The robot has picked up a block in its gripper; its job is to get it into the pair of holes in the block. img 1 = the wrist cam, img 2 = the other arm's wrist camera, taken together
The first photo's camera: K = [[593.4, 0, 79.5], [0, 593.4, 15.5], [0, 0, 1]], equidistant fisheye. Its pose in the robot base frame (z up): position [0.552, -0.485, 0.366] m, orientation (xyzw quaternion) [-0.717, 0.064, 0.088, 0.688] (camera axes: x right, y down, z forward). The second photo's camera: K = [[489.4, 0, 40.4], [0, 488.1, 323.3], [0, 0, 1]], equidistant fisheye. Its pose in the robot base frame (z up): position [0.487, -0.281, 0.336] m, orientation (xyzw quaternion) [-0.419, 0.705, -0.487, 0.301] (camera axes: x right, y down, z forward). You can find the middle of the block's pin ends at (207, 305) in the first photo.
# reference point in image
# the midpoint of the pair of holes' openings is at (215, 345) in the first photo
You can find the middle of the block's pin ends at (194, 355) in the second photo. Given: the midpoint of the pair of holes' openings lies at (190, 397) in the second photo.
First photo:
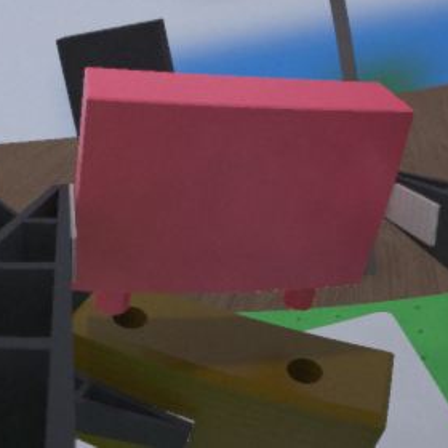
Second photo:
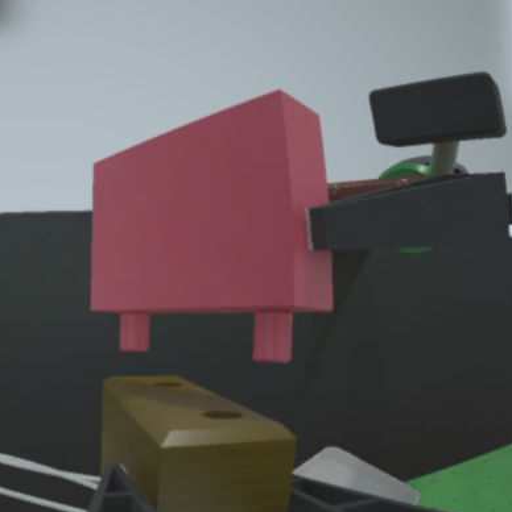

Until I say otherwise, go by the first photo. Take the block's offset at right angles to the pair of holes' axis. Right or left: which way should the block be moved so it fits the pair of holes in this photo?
right
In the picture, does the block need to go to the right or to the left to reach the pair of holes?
It needs to go to the right.
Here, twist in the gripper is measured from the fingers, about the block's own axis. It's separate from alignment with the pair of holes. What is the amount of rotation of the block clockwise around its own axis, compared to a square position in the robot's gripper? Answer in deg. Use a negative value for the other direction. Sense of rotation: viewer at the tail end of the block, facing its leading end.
1
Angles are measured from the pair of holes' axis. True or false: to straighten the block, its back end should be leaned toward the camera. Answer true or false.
false
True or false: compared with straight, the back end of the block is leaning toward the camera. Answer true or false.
true
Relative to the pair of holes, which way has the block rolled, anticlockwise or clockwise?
Anticlockwise
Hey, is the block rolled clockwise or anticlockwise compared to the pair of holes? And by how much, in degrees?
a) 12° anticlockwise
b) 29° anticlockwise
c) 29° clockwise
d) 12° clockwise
b
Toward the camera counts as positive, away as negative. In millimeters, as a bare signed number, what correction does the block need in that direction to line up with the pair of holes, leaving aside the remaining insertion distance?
1
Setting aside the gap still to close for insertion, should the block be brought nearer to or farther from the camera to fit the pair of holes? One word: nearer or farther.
nearer
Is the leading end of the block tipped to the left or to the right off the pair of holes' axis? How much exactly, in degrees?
Left, 1°
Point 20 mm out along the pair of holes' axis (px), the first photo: (231, 282)
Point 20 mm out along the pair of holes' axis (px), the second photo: (192, 317)
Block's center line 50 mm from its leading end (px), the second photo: (193, 155)
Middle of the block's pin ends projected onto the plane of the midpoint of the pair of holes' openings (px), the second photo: (193, 400)
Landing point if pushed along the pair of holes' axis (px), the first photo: (200, 338)
